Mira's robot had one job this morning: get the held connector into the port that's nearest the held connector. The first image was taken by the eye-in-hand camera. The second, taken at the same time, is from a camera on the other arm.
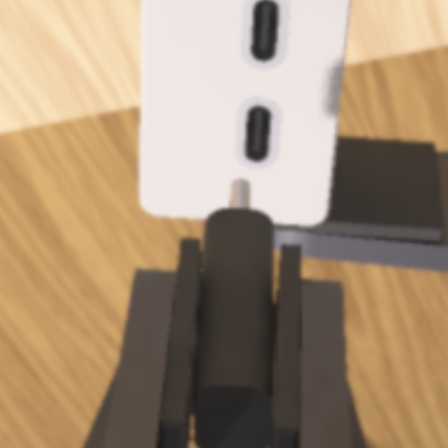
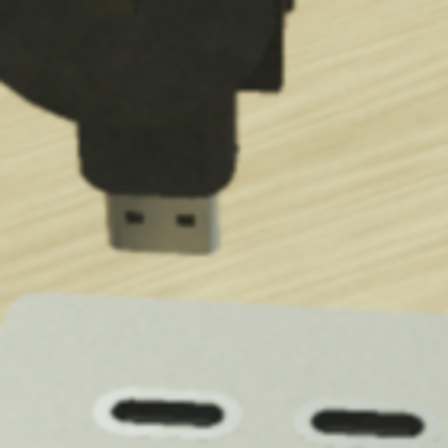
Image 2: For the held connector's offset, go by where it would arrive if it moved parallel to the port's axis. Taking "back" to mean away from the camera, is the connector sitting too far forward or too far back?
too far back
